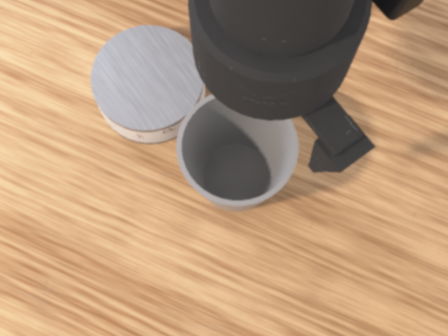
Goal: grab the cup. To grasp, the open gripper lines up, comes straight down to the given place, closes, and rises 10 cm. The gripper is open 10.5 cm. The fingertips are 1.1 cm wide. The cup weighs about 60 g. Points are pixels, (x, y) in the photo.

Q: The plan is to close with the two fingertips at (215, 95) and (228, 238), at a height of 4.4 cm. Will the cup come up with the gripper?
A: Yes.
